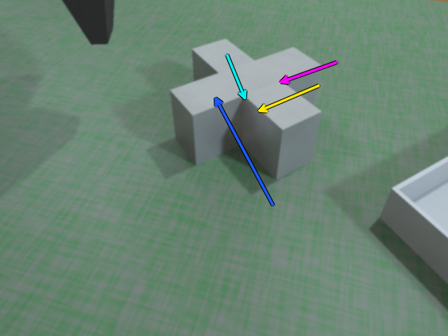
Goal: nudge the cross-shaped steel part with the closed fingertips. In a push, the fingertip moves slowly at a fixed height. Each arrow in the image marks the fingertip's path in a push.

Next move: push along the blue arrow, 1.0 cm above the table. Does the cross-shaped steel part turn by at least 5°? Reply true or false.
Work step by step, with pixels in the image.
The push goes from (272, 204) to (215, 98).
In the image, it goes mostly up.
The center of mass is at (248, 102). Projected to the push's height, it's at (247, 111).
The push's line passes left of the center of mass.
Pushing up, left of the center of mass, turns it clockwise.
Answer: true
